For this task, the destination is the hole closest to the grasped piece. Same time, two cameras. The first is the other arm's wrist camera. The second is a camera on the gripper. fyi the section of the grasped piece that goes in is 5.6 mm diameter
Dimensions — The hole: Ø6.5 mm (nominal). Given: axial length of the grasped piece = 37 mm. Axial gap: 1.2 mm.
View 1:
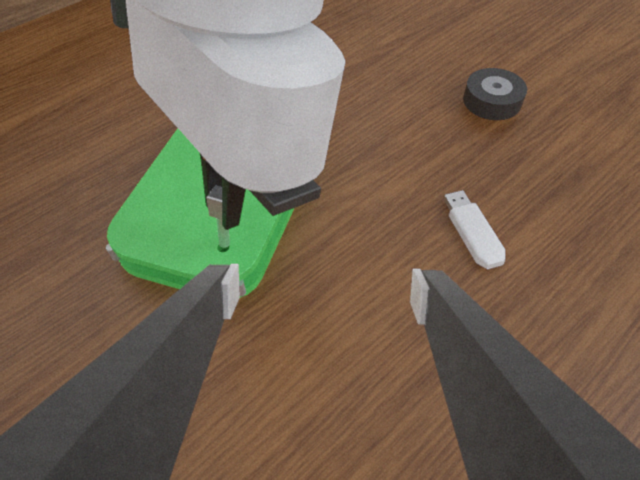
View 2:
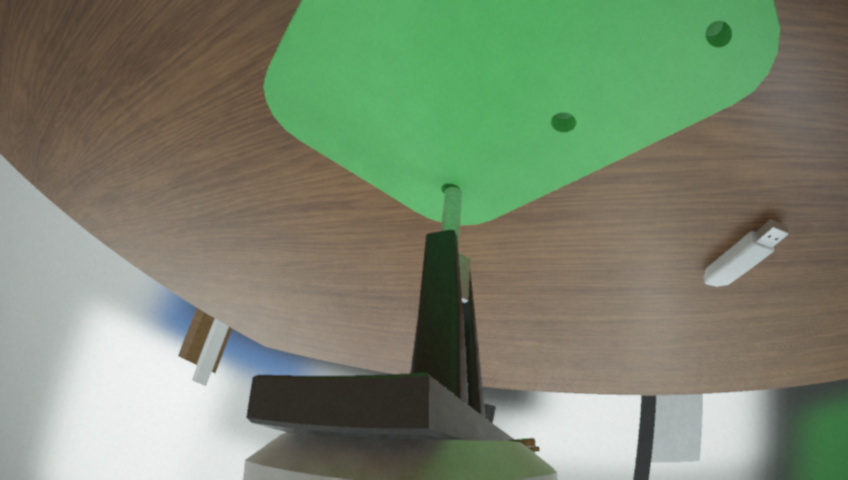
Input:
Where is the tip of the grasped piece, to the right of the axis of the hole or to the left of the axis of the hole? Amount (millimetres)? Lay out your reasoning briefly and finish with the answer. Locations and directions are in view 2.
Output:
Tip at [453, 191], hole at [450, 190]
Gap along the axis ≈ 1.2 mm
Pushed straight in, it lands at [454, 188]
Its miss has a component of 3.1 px to the right
Scale that way ≈ 3.17 px/mm
Offset = 3.1 / 3.17 = 1.0 mm
Answer: right, 1.0 mm

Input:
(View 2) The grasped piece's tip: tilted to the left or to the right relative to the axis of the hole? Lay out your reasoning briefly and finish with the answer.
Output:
Tip at [453, 191]
10 mm back along its center line: [451, 217]
If it were straight, that would be at [447, 217]
The difference has a component of 3.7 px to the right
At about 3.37 px/mm, that's 3.7 / 3.37 = 1.1 mm
Its tail end leans asin(1.1 / 10) = 6° that way, so its tip points to the left
Answer: left

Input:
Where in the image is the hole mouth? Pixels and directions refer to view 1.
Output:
[223, 247]

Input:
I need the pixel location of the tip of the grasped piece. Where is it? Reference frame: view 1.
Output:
[224, 244]

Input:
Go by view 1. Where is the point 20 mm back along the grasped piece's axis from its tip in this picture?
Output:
[222, 218]

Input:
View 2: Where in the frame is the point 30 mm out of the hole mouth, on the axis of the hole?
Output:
[430, 273]

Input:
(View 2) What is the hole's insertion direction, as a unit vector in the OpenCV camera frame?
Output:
[0.22, -0.83, 0.50]

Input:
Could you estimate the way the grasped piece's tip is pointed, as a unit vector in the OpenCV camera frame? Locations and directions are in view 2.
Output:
[0.11, -0.83, 0.54]

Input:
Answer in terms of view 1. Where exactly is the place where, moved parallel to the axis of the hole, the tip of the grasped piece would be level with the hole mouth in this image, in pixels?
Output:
[225, 245]

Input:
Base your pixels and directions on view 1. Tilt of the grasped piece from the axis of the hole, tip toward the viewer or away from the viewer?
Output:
toward

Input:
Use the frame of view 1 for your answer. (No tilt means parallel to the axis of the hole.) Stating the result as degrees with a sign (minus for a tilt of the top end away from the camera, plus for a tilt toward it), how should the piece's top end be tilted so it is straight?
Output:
+2°
